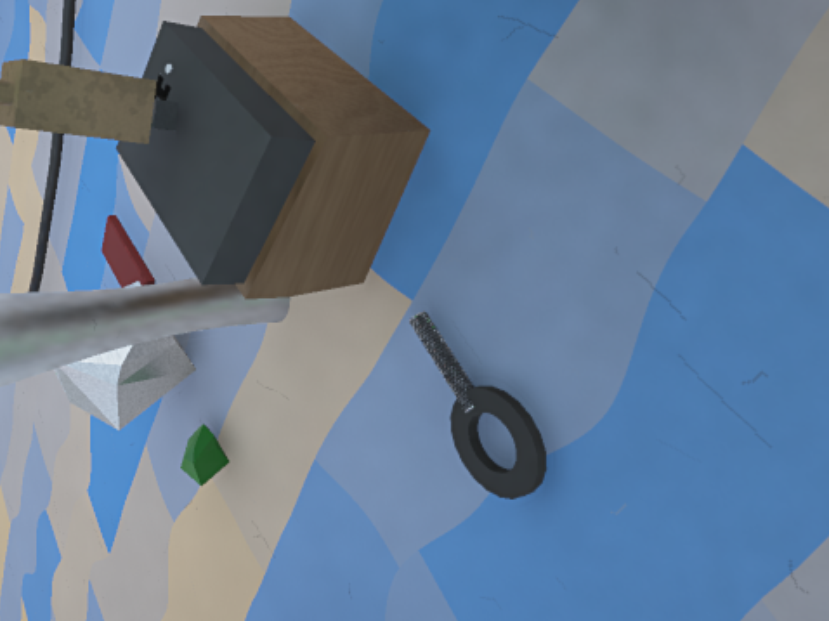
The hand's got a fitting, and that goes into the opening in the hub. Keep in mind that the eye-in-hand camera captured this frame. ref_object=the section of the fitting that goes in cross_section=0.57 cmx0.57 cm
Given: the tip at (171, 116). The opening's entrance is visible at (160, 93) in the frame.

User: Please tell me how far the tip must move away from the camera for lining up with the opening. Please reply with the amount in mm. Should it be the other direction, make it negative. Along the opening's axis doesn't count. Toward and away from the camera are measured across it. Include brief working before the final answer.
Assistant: Tip at (171, 116), opening at (160, 93)
Gap along the axis ≈ 1.1 mm
Pushed straight in, it lands at (175, 116)
Its miss has a component of 18.3 px nearer to the camera
Scale that way ≈ 2.45 px/mm
Offset = 18.3 / 2.45 = 7.5 mm
=> 7.5
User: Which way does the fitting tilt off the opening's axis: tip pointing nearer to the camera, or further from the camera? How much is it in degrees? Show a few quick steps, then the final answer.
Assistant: If it were straight, the fitting would be seen about 59° from end-on
It's seen about 64° from end-on
Its rear end leans 64 - 59 = 5° further from the camera, so its tip points nearer to the camera
=> nearer, 5°
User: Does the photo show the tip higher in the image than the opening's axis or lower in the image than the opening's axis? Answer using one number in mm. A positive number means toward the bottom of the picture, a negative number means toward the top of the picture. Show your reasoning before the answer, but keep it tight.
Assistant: Tip at (171, 116), opening at (160, 93)
Gap along the axis ≈ 1.1 mm
Pushed straight in, it lands at (175, 116)
Its miss has a component of 21.5 px toward the bottom of the picture
Scale that way ≈ 4.76 px/mm
Offset = 21.5 / 4.76 = 4.5 mm
=> 4.5
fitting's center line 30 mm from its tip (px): (29, 96)
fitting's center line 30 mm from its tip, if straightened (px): (33, 101)
